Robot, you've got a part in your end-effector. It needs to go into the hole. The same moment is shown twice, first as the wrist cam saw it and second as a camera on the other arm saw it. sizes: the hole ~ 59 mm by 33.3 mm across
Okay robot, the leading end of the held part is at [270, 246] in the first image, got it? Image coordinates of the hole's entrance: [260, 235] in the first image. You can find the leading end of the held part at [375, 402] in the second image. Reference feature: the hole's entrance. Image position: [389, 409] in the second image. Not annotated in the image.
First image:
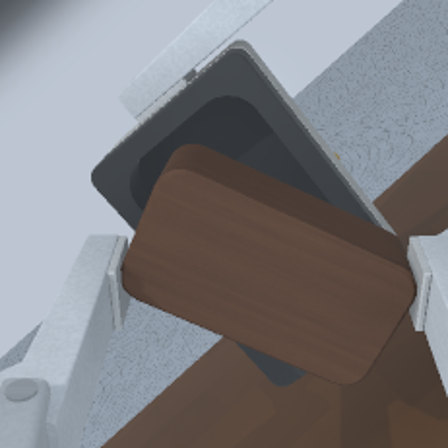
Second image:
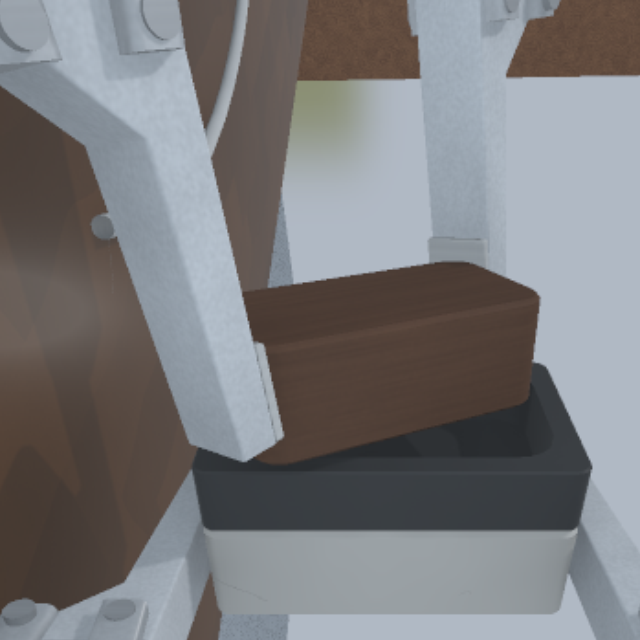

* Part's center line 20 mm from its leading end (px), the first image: [267, 285]
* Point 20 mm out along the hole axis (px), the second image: [391, 309]
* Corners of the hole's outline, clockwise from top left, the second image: [249, 371], [527, 371], [562, 457], [220, 457]
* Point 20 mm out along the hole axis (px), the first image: [259, 269]
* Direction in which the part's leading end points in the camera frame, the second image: [0.01, 0.84, 0.55]
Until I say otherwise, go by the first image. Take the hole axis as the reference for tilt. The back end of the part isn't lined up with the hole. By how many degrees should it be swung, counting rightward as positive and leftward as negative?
+2°
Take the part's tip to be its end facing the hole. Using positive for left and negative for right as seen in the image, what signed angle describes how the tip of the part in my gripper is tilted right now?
-2°
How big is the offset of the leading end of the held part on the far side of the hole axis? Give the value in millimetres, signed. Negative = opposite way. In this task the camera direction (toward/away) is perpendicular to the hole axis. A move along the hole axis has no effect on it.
+1.8
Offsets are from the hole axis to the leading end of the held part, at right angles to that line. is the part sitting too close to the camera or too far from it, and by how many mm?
too far from the camera, 1.8 mm
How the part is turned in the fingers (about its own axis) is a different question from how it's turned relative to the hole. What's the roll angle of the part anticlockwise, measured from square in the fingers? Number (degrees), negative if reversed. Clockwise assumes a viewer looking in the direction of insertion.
-25
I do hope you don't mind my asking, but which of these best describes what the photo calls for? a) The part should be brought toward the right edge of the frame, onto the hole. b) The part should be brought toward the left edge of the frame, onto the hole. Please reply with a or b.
b
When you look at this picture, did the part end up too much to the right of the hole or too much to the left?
right
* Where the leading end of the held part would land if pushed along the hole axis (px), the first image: [270, 243]
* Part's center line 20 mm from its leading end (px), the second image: [373, 298]
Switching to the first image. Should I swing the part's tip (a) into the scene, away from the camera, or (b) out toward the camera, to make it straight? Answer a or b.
a
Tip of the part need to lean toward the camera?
No
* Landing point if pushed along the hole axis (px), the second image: [375, 411]
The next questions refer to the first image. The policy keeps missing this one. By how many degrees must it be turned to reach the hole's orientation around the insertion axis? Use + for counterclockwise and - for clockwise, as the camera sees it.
-26°
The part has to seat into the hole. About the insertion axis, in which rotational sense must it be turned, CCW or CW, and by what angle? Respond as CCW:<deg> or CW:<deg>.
CW:26
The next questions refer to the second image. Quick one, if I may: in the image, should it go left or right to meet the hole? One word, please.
right
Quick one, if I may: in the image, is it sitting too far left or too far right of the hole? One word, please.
left
